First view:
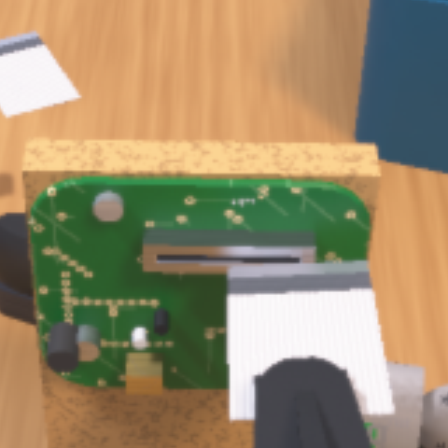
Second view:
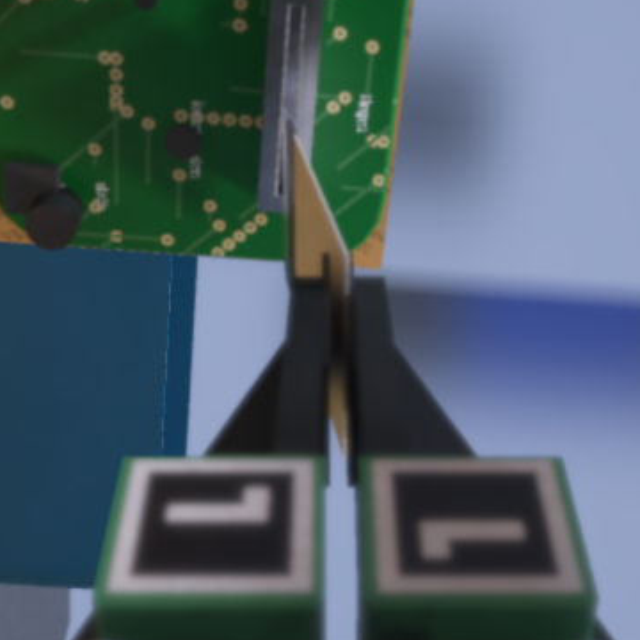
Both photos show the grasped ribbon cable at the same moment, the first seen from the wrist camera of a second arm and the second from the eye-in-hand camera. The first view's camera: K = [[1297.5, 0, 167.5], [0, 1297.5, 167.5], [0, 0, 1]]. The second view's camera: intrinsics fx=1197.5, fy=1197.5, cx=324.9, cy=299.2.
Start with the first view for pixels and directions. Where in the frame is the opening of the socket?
(228, 260)
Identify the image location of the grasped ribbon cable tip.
(297, 265)
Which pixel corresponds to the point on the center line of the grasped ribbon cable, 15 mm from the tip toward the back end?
(301, 308)
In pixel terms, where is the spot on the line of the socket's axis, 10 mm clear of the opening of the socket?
(229, 295)
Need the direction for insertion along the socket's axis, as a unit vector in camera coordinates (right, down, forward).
[0.02, -0.64, 0.77]
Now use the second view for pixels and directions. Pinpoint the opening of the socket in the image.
(289, 105)
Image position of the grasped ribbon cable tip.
(285, 196)
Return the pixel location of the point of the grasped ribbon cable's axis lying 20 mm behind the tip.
(308, 257)
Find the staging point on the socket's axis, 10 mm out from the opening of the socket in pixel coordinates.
(287, 130)
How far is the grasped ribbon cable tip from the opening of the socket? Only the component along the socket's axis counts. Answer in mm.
2 mm
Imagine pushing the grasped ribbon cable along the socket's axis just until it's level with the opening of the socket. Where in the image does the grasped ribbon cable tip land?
(285, 191)
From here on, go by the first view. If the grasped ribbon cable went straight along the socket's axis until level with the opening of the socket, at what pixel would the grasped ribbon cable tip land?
(297, 259)
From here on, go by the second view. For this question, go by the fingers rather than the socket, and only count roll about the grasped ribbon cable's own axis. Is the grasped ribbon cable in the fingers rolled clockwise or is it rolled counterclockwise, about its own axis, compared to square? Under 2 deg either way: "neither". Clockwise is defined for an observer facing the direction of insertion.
neither
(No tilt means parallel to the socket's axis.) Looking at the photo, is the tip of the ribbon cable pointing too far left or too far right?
It's pointing too far left.
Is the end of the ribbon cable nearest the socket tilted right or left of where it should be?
left
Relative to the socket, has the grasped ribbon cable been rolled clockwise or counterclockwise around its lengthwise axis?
counterclockwise
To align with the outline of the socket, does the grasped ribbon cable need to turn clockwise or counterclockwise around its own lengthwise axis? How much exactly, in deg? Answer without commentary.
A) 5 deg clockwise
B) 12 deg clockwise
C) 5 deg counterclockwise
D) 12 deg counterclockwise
A
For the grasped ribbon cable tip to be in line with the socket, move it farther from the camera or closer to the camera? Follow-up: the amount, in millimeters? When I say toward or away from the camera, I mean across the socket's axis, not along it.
14 mm closer
